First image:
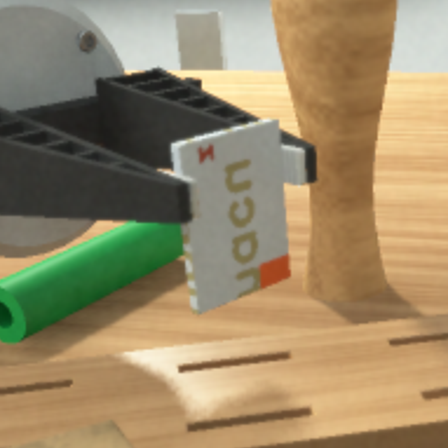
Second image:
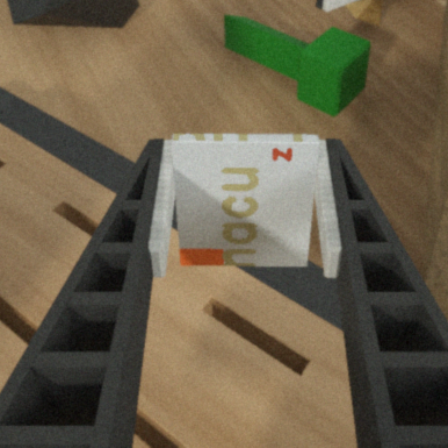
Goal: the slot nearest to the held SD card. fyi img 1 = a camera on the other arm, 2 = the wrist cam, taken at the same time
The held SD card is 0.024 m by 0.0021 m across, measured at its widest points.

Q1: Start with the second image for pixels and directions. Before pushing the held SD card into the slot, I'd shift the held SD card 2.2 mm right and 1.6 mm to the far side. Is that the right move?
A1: Not yet. Turn the held SD card 35° clockwise, as seen from its rear end. Then make that move, and guide it straight in.
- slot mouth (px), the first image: (250, 418)
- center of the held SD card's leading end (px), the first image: (243, 294)
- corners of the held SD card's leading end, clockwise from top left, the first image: (191, 312), (283, 275), (290, 277), (198, 315)
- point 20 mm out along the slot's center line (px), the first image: (242, 329)
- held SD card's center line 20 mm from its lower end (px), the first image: (233, 195)
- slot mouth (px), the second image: (253, 333)
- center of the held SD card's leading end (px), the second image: (243, 262)
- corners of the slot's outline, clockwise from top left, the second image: (211, 296), (309, 360), (300, 375), (201, 308)
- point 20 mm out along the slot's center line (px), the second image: (254, 275)
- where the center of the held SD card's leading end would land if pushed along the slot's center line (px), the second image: (243, 340)
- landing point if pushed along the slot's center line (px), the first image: (253, 412)
